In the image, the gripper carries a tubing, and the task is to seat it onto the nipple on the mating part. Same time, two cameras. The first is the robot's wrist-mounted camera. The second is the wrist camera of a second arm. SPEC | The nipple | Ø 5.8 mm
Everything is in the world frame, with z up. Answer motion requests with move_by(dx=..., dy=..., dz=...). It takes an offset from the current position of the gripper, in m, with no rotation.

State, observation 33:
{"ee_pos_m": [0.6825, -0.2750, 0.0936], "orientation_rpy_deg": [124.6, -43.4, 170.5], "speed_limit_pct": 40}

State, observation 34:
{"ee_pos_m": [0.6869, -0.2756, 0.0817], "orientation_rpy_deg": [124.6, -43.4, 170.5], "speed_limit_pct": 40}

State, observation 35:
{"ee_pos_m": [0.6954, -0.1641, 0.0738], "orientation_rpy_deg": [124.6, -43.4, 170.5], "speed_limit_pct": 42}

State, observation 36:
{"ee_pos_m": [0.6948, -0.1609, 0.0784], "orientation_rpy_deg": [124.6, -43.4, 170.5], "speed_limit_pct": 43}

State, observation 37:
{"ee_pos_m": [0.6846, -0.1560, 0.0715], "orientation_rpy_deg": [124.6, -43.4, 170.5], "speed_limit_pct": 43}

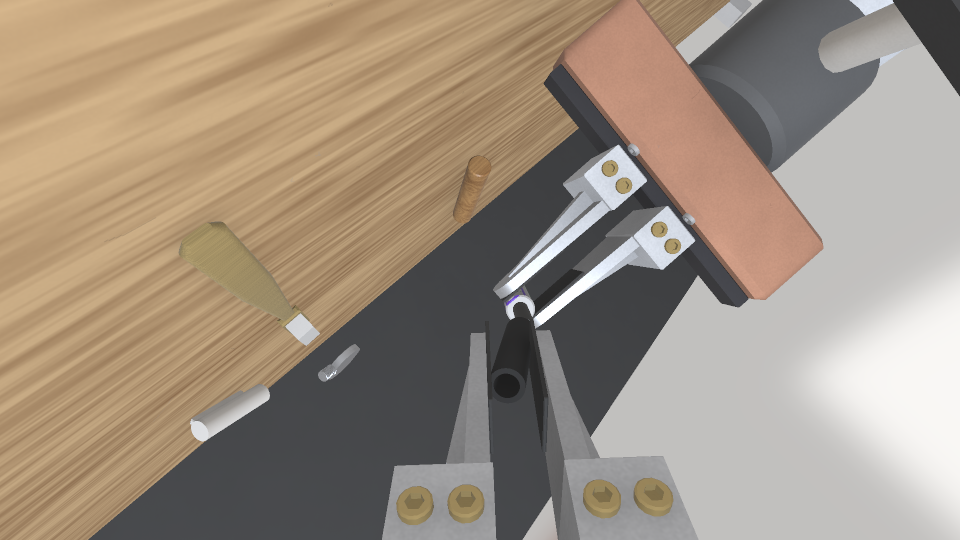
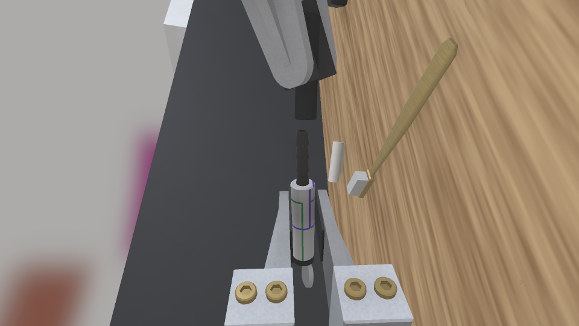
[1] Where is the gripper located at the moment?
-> [0.6846, -0.1560, 0.0715]
